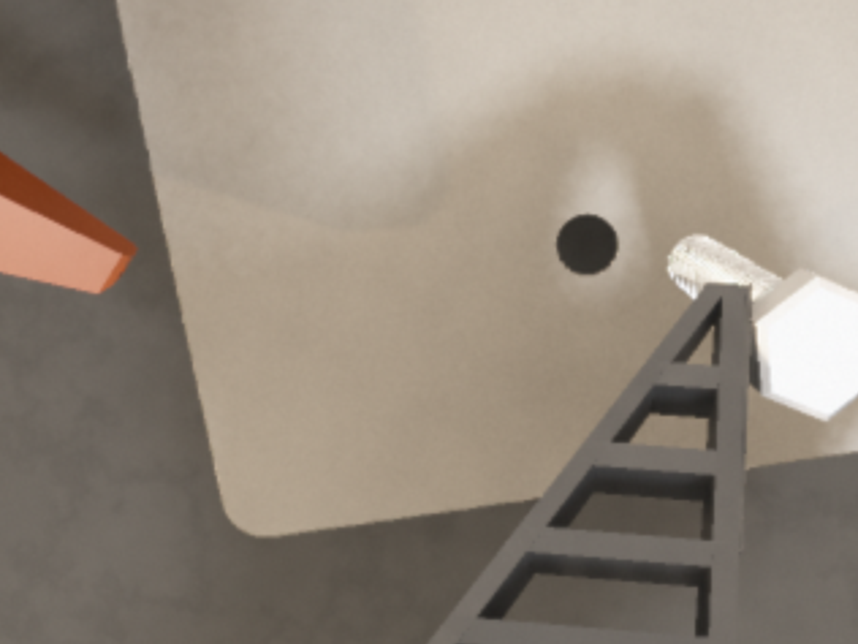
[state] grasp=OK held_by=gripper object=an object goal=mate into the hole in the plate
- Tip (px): [695, 262]
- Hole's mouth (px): [587, 245]
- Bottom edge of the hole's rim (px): [587, 276]
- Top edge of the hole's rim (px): [587, 213]
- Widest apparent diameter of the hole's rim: 63 px
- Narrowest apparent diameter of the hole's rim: 62 px
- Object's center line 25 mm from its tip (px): [748, 299]
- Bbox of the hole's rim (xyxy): [555, 213, 618, 276]
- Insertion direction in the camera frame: [-0.01, -0.18, 0.98]
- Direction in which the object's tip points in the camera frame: [-0.16, -0.22, 0.96]
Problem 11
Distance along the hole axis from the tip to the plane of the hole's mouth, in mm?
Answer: Can't tell exactly when looking along the axis: about 0 to 17 mm. A side view would settle it.
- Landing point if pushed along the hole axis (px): [687, 251]
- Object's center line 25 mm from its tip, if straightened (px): [717, 292]
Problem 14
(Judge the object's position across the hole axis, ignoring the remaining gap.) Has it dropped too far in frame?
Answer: Yes
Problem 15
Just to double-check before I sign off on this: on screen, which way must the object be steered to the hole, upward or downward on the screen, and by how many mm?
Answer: Upward, 0.9 mm
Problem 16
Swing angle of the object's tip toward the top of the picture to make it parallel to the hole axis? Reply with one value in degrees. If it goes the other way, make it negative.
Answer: -2
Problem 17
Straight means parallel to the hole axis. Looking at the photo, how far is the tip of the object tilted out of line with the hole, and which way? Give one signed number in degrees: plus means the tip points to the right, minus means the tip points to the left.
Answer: -9°
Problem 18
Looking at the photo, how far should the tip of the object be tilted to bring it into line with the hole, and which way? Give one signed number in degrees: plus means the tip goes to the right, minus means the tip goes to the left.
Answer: 9°
